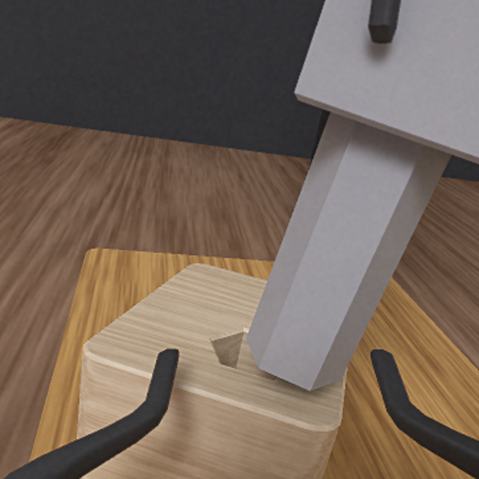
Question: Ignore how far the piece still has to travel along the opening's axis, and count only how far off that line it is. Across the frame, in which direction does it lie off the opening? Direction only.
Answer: right

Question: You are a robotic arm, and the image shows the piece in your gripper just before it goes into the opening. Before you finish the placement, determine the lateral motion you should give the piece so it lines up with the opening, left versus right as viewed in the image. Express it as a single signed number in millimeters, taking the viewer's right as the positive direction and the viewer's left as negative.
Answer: -10.5 mm

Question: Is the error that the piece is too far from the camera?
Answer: No

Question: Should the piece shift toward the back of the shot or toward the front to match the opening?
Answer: Toward the back

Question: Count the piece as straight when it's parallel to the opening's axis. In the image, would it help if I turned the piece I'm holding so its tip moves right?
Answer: Yes
